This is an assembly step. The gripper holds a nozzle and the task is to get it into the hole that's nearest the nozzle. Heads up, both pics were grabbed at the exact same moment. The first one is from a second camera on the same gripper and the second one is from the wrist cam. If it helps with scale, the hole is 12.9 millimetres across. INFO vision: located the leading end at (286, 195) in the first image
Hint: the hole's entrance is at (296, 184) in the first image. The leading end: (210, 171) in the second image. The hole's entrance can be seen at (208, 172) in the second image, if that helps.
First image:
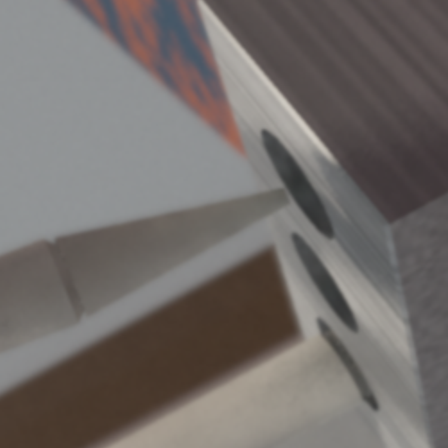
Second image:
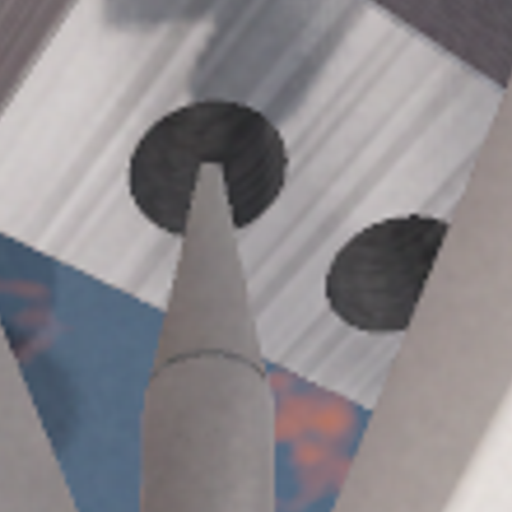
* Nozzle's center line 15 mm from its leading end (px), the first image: (143, 250)
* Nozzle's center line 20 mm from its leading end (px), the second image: (208, 363)
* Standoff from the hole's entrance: 1.7 mm
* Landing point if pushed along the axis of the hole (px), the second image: (207, 156)
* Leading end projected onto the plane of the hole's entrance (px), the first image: (302, 187)

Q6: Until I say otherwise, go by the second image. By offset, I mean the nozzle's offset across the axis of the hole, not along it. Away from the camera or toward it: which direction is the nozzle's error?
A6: Toward the camera.

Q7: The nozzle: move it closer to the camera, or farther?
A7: Farther

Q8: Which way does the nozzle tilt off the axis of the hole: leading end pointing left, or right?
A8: Right

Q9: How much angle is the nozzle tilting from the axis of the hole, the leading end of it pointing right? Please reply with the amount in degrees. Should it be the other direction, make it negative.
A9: 8
